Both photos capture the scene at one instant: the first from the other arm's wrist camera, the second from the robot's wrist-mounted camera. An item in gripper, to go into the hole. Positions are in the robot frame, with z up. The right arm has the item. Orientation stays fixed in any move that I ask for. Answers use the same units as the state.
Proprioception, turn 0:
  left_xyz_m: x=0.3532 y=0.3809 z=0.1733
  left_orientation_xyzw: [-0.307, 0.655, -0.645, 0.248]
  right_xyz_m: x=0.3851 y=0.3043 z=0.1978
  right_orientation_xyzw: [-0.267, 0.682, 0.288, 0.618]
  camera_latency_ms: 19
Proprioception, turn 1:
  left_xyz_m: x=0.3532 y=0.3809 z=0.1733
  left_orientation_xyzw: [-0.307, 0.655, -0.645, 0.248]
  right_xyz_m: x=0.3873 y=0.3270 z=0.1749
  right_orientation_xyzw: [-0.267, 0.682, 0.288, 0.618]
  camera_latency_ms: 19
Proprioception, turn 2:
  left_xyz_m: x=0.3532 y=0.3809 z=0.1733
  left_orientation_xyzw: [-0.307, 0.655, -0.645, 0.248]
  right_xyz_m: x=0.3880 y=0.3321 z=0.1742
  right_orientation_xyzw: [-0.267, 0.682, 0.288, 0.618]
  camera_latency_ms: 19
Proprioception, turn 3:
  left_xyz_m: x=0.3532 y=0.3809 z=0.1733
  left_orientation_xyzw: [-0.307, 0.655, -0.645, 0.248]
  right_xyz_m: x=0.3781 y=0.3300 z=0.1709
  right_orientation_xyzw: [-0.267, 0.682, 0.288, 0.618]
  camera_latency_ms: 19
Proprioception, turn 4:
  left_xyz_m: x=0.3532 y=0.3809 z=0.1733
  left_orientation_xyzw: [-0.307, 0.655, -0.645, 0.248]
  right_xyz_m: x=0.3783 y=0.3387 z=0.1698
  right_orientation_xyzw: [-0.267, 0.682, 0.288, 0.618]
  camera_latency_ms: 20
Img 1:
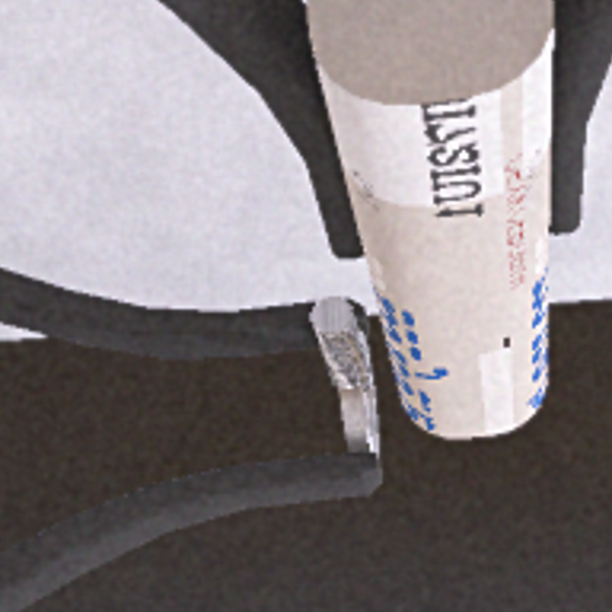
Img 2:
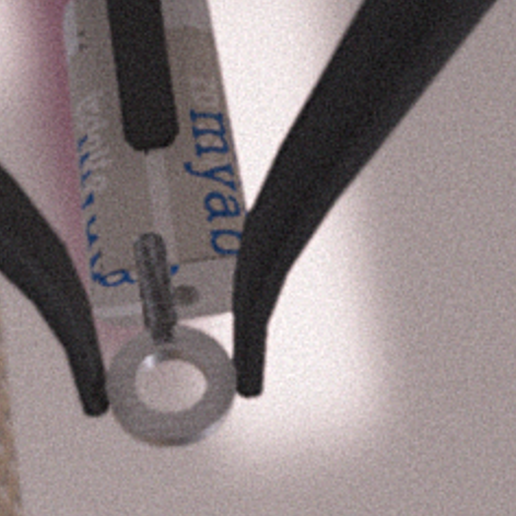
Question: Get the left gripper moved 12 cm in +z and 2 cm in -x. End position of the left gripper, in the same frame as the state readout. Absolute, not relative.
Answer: x=0.3332 y=0.3809 z=0.2933

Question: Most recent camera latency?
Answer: 20 ms
